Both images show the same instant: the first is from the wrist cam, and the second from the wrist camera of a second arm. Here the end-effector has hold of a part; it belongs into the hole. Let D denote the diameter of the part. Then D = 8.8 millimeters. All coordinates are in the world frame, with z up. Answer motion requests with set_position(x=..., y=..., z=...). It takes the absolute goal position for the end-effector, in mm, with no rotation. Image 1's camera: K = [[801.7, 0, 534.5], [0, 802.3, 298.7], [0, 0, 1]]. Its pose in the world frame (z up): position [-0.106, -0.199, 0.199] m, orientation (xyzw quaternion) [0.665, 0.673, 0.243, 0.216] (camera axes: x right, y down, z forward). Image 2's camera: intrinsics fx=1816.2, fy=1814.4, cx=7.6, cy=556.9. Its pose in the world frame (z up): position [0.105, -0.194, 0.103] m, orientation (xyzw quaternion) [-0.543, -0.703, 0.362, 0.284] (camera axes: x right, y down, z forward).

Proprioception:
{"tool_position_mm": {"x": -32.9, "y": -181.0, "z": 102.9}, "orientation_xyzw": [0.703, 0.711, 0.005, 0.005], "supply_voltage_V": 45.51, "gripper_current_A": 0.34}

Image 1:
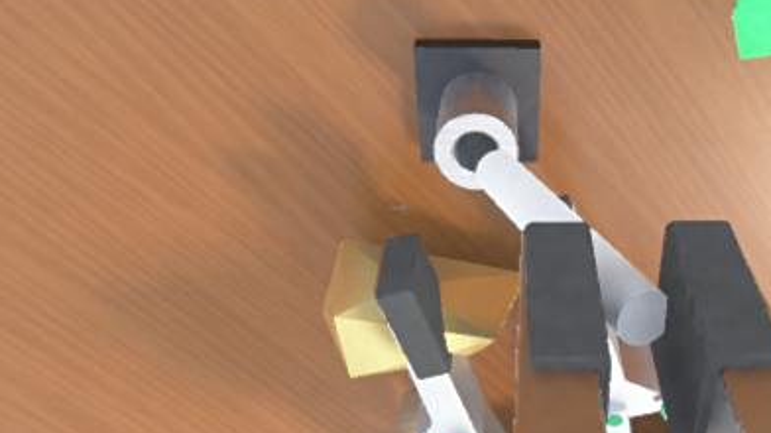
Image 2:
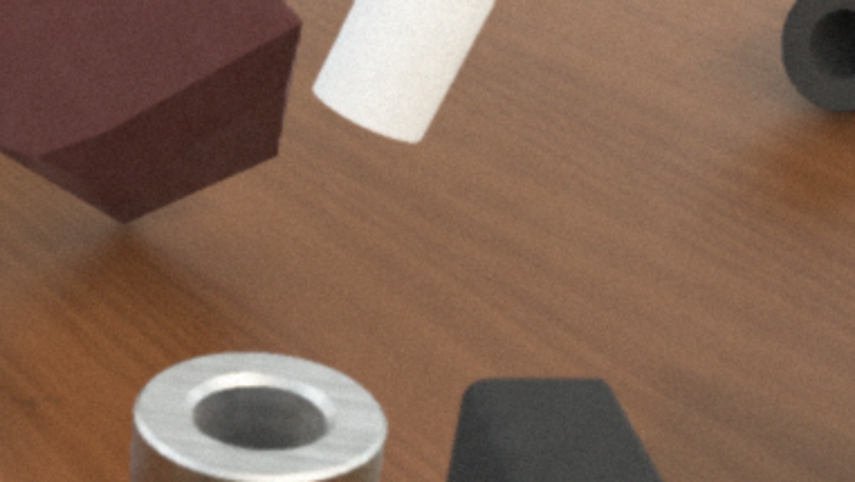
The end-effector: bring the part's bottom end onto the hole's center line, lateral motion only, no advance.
set_position(x=-25.4, y=-186.0, z=102.9)
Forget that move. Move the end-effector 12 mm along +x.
set_position(x=-20.9, y=-181.0, z=102.9)
